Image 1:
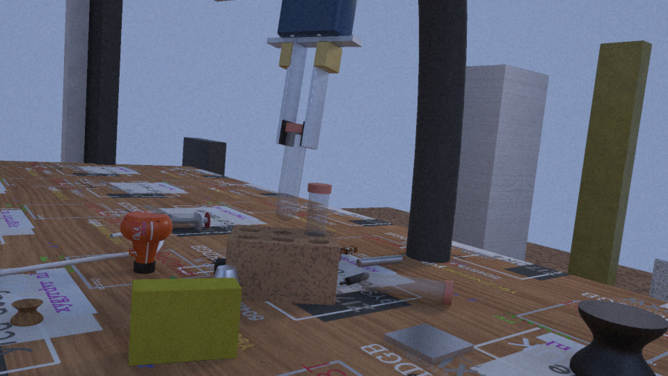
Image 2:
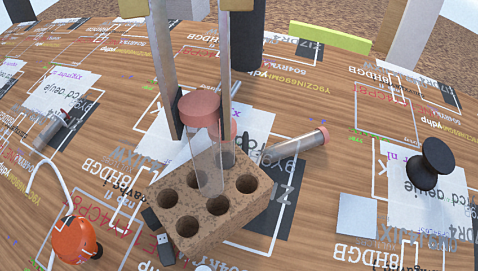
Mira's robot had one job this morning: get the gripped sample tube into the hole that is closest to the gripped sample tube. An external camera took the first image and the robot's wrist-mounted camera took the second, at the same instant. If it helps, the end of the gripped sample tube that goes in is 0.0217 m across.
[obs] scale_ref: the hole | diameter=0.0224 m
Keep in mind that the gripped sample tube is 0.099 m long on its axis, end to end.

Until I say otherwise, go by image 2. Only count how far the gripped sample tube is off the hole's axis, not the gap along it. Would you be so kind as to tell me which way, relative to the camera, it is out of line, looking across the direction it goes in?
Away from the camera

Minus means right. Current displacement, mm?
2.5 mm

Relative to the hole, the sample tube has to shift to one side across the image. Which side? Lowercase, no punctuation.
right

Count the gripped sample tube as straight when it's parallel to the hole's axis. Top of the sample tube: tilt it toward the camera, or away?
Toward

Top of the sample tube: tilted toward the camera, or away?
Away
